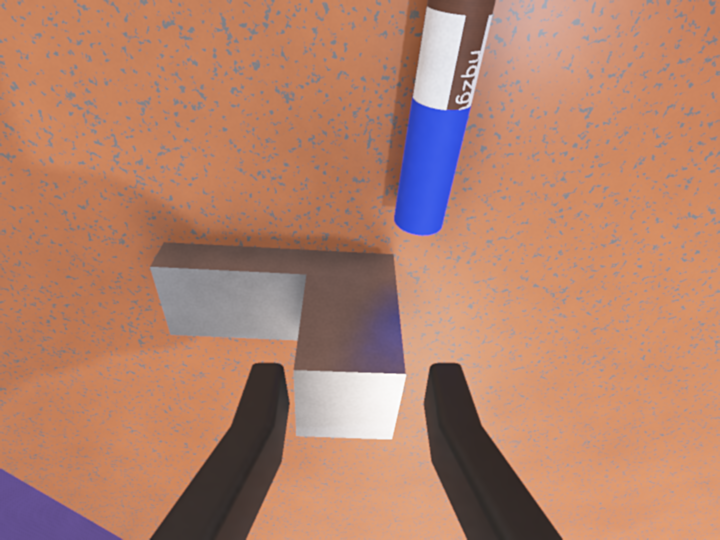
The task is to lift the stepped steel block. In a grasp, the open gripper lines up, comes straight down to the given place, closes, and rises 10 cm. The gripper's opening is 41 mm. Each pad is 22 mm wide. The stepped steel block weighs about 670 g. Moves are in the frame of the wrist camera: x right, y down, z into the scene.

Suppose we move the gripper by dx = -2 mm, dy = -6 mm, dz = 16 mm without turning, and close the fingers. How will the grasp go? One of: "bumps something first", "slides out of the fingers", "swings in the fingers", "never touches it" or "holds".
holds

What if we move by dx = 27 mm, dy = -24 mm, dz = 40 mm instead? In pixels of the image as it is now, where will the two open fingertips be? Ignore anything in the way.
(374, 297) and (481, 297)

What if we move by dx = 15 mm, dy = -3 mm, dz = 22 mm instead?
(341, 360) and (460, 360)

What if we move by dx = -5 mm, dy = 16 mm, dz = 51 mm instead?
(296, 393) and (396, 393)

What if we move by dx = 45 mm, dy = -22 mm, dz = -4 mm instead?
(441, 311) and (583, 311)

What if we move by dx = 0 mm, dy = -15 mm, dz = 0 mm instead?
(287, 334) and (426, 334)

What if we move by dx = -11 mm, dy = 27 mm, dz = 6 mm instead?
(254, 469) and (387, 469)
